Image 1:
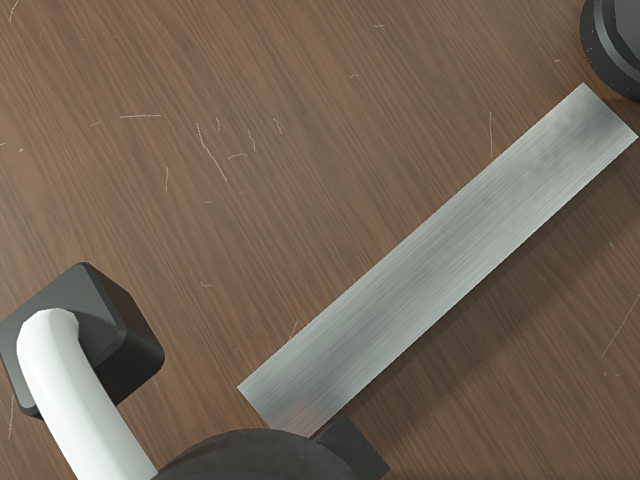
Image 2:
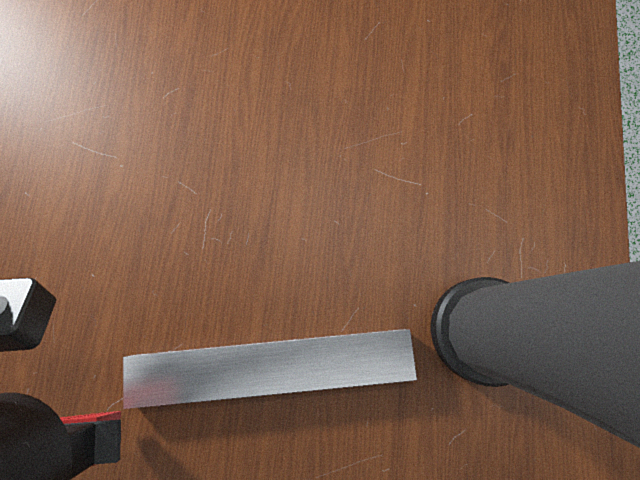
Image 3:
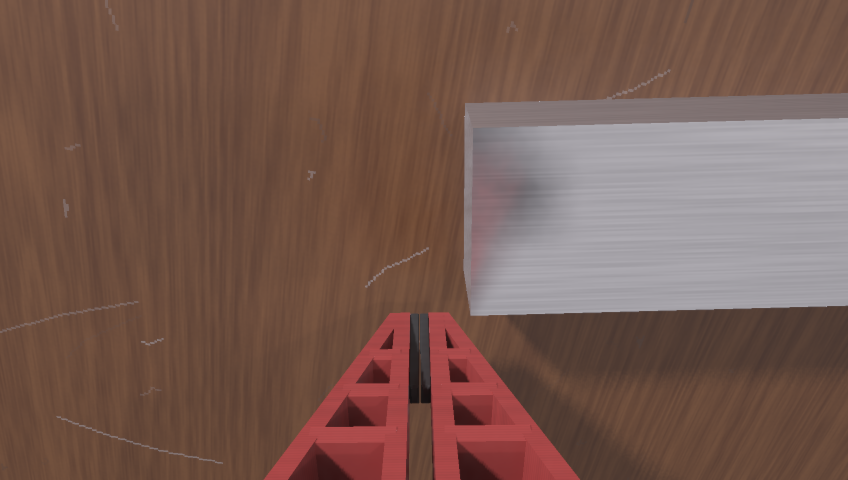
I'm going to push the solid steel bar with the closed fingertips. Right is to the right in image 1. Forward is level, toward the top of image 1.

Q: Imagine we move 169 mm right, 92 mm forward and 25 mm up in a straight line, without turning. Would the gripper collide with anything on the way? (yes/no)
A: no
